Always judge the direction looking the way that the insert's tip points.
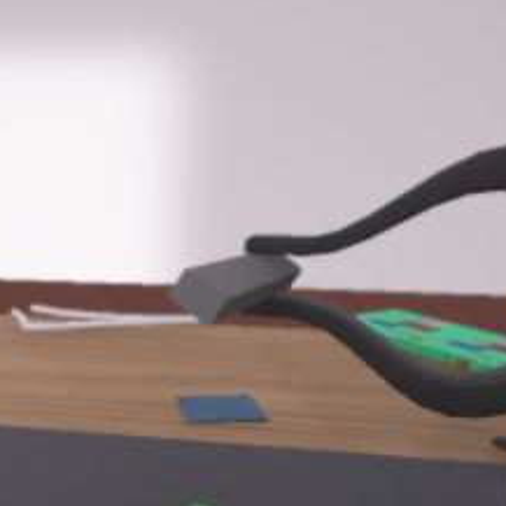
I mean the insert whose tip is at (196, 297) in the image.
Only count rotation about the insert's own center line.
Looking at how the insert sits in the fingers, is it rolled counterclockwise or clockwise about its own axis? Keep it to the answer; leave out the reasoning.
Counterclockwise
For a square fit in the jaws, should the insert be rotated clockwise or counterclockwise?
Clockwise
